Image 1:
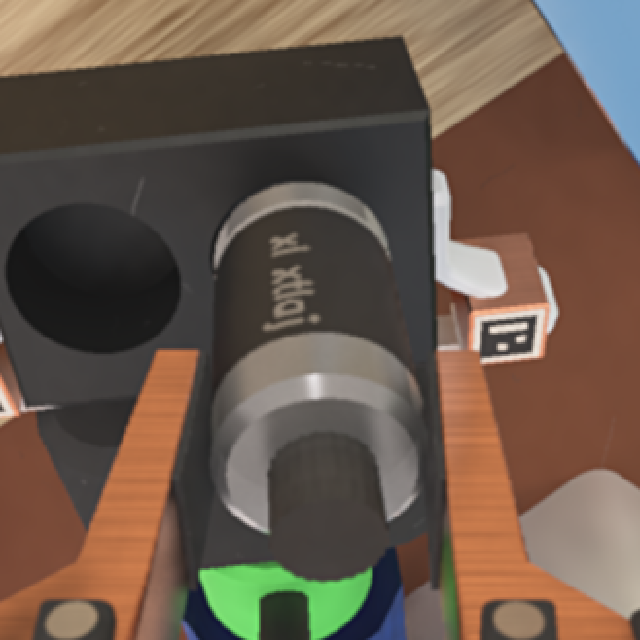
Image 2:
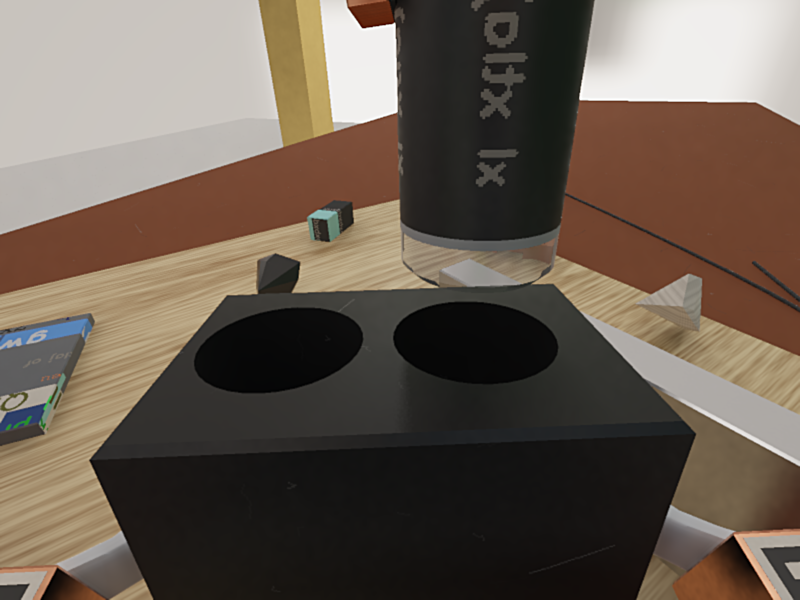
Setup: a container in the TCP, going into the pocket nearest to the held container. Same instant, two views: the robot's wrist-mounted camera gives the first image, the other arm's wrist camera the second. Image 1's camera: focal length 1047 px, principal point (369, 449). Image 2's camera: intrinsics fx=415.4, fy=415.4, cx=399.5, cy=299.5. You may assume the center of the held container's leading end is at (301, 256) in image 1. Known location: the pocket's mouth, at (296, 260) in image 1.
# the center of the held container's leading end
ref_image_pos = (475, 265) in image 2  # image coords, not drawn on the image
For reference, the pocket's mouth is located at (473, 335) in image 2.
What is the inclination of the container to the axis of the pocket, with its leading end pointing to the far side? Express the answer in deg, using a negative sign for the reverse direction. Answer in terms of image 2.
2
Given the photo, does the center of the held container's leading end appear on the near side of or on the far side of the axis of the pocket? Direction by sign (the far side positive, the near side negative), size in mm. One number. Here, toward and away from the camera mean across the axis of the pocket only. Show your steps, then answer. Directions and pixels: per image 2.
Image 2: leading end at (475, 265), pocket at (473, 335)
Image 1: leading end at (301, 256), pocket at (296, 260)
Let g be the gap along the axis, d the offset away from image 2's camera, and s the offset to the right in image 2
s ≈ -0.4 mm
In image 2 it looks 13.4 mm out along the axis: 0.87 g + 0.5 d = 13.4
In image 1 it looks -0.7 mm out along the axis: 0.48 g - 0.86 d + 0.16 s = -0.7
Solving: g = 11.3 mm, d = 7.1 mm
=> 7.1
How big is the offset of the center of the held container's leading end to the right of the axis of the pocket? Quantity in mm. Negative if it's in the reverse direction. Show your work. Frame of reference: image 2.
Leading end at (475, 265), pocket at (473, 335)
Gap along the axis ≈ 11.4 mm
Pushed straight in, it lands at (472, 318)
Its miss has a component of 1.9 px left
Scale that way ≈ 5.18 px/mm
Offset = 1.9 / 5.18 = 0.4 mm
=> -0.4
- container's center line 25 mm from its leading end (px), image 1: (310, 342)
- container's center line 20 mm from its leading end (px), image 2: (481, 156)
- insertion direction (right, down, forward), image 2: [0.02, 0.91, 0.42]
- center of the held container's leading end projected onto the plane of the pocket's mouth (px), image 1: (298, 224)
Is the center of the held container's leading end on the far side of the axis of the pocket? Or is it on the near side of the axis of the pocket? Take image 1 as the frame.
near side
